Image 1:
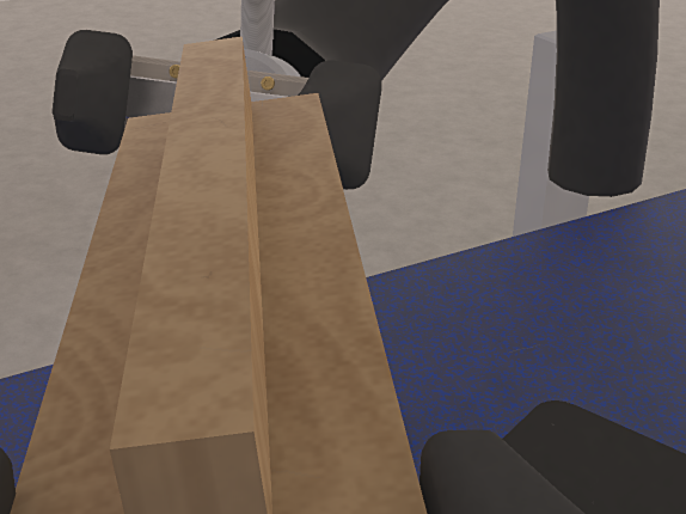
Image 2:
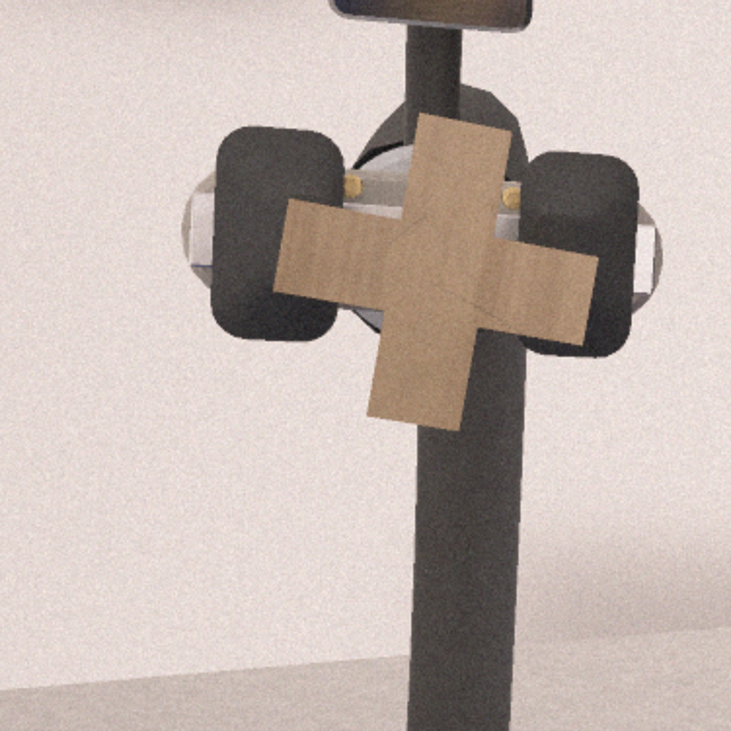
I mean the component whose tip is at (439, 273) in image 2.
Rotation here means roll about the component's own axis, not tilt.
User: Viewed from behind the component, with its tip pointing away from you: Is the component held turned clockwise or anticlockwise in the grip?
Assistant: Anticlockwise
